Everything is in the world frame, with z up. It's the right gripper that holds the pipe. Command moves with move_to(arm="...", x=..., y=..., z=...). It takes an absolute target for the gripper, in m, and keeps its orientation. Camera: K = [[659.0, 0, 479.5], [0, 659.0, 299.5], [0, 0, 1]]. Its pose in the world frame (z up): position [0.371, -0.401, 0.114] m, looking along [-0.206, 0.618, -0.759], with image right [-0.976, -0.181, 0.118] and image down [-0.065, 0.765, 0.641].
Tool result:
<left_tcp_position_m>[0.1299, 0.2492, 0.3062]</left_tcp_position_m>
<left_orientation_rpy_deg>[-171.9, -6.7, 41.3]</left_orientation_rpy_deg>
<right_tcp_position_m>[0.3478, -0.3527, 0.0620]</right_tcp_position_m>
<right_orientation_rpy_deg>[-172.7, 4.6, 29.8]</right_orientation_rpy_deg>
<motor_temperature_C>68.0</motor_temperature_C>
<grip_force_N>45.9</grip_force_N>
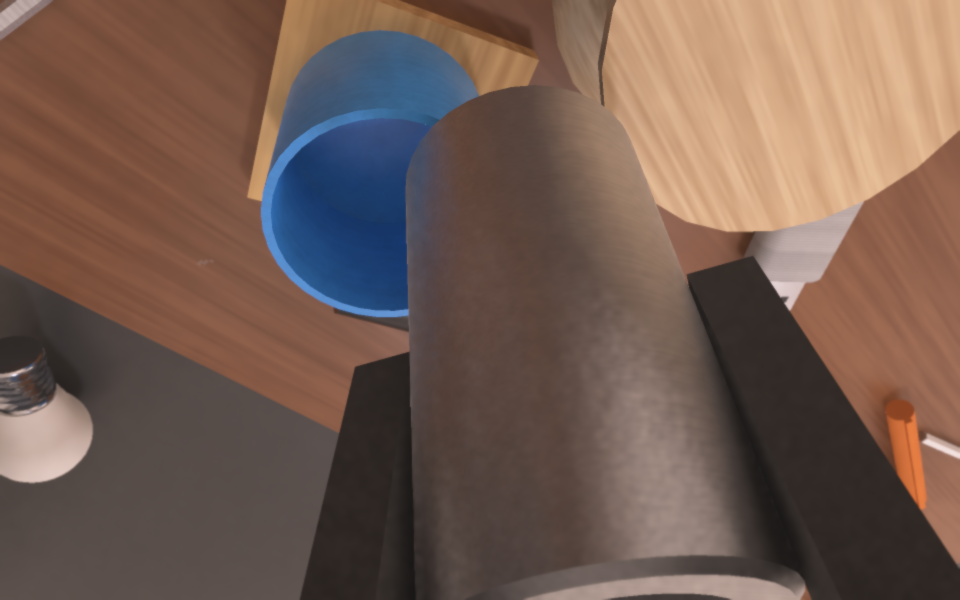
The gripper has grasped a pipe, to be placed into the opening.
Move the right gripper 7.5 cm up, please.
move_to(arm="right", x=0.3478, y=-0.3527, z=0.1370)
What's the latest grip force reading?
45.9 N
